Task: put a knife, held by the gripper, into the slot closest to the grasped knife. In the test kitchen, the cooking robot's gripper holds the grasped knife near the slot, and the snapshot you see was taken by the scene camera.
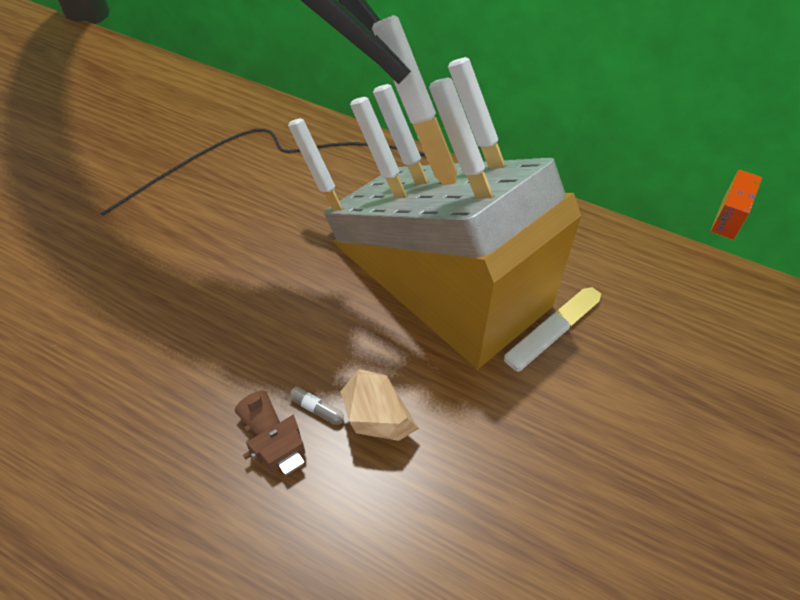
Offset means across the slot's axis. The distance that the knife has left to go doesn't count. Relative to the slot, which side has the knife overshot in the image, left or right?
Right
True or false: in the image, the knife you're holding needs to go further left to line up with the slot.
True
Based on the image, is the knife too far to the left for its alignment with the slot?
No
